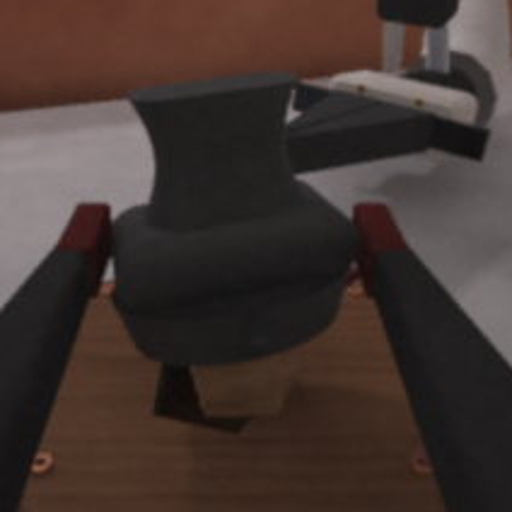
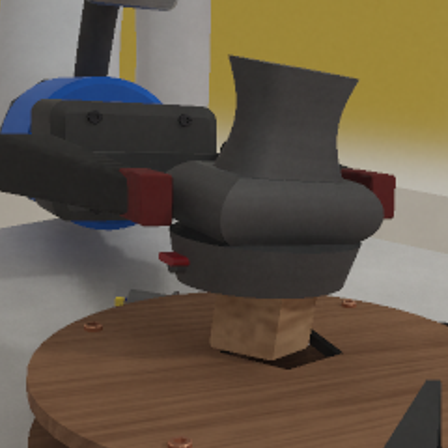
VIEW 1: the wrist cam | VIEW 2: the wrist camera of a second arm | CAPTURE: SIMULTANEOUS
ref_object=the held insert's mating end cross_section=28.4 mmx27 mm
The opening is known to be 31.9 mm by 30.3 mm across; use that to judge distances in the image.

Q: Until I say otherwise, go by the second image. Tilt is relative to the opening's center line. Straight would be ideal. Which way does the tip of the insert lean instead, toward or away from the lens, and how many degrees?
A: Toward the lens, 2°

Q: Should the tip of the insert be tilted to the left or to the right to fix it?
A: The tip should be tilted to the right.

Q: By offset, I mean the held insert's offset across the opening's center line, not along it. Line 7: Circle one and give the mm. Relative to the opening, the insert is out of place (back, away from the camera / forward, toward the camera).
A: Forward, toward the camera, 2.3 mm

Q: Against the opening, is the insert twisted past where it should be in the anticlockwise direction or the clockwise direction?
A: anticlockwise
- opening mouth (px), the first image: (214, 387)
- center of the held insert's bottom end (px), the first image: (244, 384)
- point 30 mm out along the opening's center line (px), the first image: (213, 280)
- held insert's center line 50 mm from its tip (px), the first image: (224, 198)
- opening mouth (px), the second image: (280, 345)
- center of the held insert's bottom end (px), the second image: (254, 342)
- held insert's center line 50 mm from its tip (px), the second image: (281, 165)
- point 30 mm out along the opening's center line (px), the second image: (287, 243)
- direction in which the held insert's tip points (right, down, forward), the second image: [-0.19, 0.96, 0.22]
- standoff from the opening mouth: 1.4 mm
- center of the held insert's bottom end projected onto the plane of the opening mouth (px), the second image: (254, 347)
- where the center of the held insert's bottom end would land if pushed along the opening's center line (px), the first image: (244, 389)

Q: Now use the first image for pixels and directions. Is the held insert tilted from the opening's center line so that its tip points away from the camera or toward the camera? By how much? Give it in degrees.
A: 0°
